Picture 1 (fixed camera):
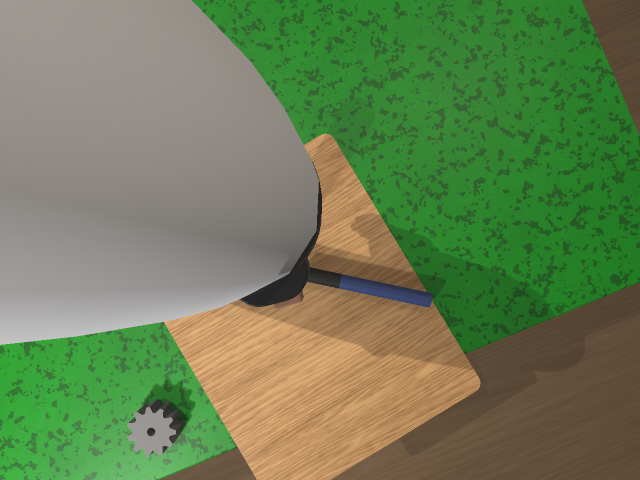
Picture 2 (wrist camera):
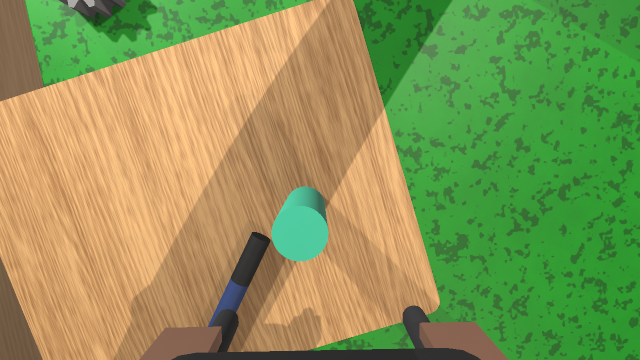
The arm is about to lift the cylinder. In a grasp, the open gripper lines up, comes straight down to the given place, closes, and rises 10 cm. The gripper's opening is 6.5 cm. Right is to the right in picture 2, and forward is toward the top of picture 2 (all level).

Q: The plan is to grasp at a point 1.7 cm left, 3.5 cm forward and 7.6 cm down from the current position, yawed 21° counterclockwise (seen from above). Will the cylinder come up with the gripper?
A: No.
